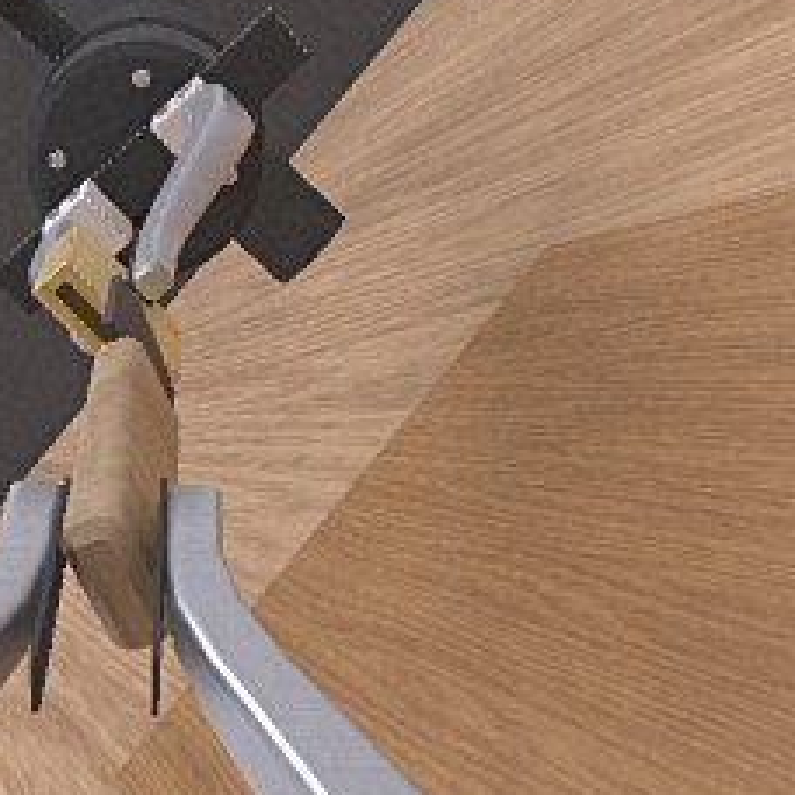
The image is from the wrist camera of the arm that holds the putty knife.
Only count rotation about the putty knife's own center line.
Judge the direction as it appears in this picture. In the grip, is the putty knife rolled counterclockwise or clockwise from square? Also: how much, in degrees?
counterclockwise, 24.4°
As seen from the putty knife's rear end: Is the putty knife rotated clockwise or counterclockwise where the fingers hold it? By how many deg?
counterclockwise, 24.4°
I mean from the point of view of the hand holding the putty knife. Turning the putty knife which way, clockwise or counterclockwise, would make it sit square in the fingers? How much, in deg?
clockwise, 24.4°
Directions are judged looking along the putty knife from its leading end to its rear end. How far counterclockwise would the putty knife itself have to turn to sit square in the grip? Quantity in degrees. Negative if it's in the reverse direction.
+24.4
